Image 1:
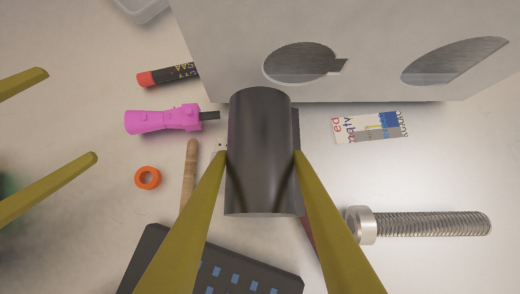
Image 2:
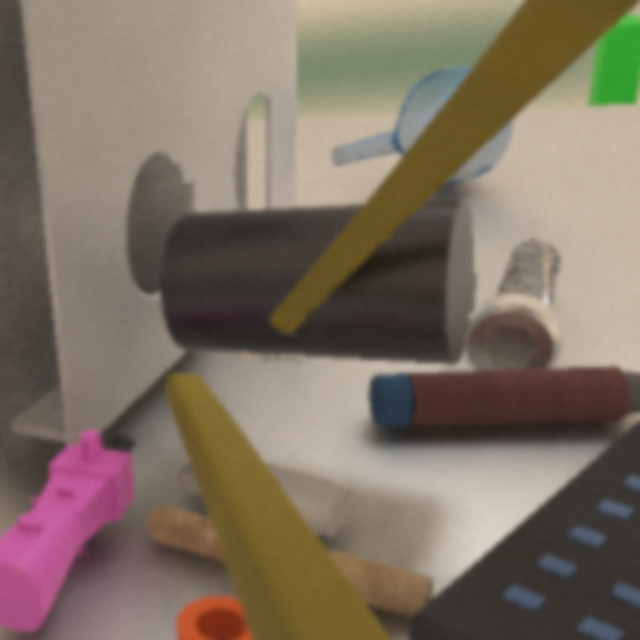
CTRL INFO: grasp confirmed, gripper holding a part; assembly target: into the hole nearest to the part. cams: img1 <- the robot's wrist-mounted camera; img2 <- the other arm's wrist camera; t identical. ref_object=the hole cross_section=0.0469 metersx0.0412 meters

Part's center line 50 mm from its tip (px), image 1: (259, 188)
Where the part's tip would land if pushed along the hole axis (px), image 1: (259, 75)

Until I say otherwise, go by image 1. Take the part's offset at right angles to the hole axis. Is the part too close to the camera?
No.

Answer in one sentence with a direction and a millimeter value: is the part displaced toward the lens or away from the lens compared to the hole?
It is displaced 6.0 mm away from the lens.
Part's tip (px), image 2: (190, 282)
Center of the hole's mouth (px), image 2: (159, 225)
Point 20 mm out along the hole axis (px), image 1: (301, 99)
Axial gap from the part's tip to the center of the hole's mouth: 18.7 mm
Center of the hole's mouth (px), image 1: (298, 67)

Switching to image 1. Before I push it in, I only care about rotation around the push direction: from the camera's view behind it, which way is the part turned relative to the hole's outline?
Clockwise

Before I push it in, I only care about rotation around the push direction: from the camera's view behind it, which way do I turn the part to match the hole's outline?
Counterclockwise
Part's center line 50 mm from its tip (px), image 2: (395, 282)

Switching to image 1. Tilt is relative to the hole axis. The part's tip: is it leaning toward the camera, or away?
away
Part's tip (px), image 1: (259, 103)
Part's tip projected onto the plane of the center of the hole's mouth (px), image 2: (126, 277)

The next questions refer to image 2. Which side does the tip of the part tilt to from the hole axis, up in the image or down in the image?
Down

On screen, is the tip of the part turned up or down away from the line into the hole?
down

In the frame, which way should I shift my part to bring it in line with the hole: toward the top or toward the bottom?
top
